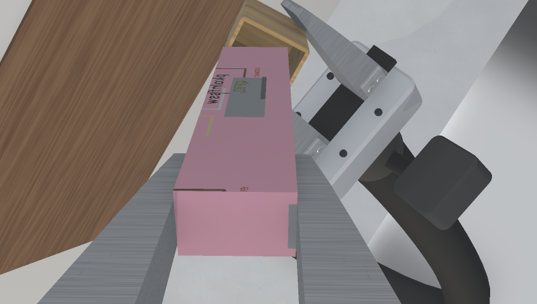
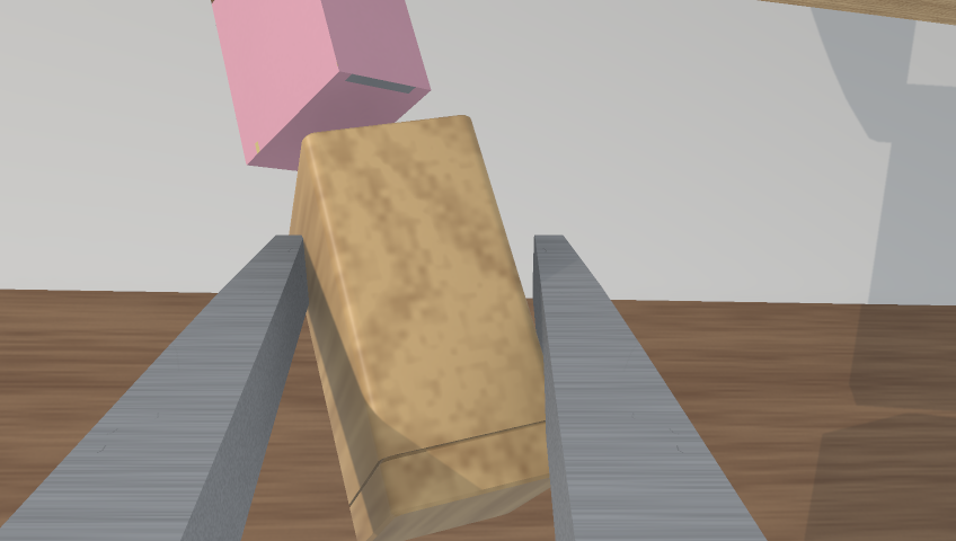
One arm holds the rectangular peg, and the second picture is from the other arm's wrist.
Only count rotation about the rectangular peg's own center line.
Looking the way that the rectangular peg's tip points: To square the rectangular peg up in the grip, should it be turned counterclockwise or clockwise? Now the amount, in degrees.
0°
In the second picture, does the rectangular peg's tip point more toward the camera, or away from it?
Toward
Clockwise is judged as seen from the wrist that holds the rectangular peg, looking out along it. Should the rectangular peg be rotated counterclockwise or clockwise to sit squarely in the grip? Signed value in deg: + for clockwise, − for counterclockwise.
0
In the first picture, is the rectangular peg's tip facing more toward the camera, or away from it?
Away
